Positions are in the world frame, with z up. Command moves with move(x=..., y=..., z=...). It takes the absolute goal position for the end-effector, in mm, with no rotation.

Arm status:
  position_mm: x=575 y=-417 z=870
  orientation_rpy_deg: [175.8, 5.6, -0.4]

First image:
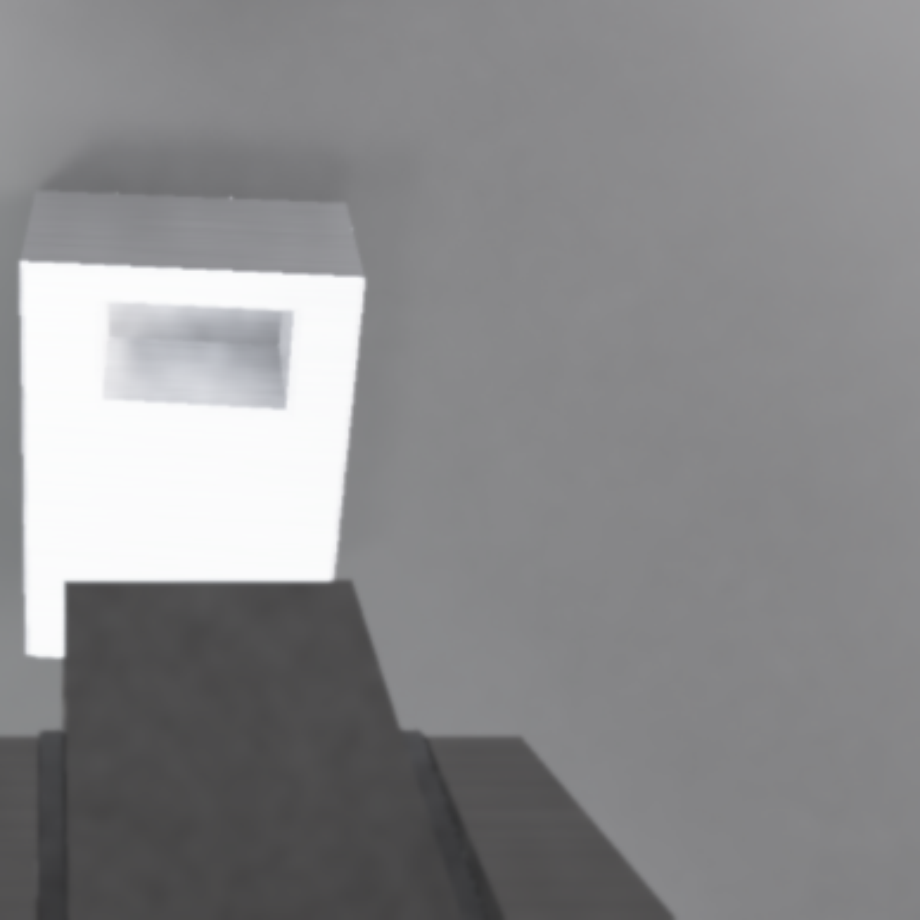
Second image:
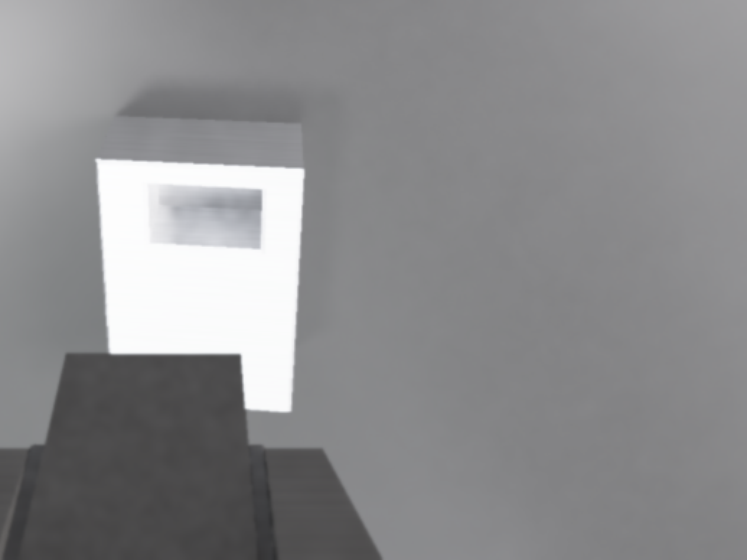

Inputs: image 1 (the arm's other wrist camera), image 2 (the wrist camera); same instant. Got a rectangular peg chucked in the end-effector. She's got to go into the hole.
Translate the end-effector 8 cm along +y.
move(x=575, y=-337, z=870)
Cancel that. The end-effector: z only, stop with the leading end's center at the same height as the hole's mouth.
move(x=575, y=-417, z=801)
